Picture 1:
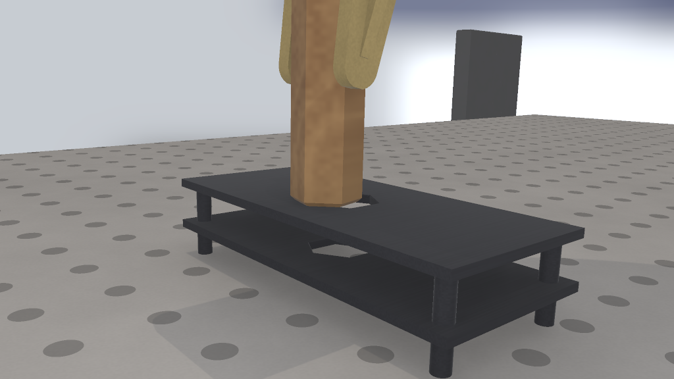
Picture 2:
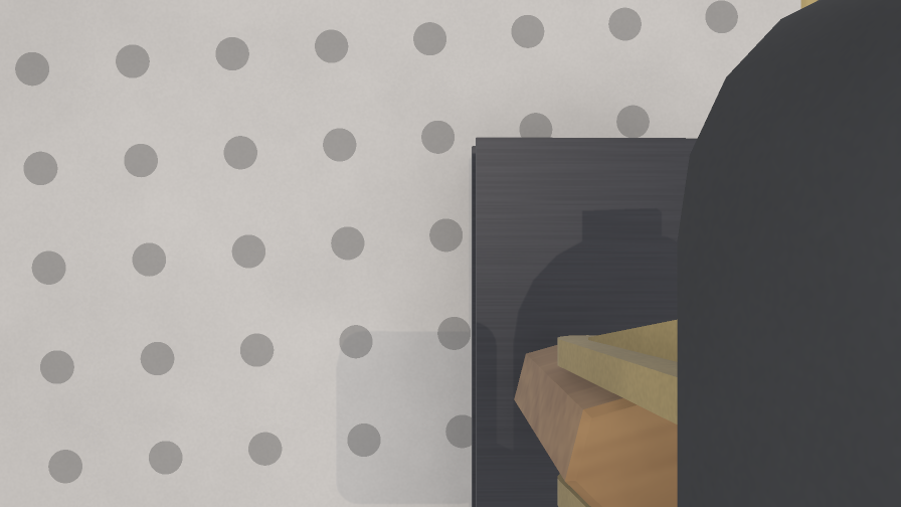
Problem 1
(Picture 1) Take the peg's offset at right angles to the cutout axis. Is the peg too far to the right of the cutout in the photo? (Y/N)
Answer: N

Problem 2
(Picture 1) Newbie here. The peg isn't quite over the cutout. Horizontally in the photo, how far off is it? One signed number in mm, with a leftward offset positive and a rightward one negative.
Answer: +5.1 mm

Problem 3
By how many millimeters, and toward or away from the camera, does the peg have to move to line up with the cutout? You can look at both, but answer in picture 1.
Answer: 2.5 mm away from the camera.

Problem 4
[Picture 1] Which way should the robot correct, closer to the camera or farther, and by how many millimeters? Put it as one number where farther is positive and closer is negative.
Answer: +2.5 mm

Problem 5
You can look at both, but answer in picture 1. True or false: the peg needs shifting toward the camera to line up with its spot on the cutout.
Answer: False
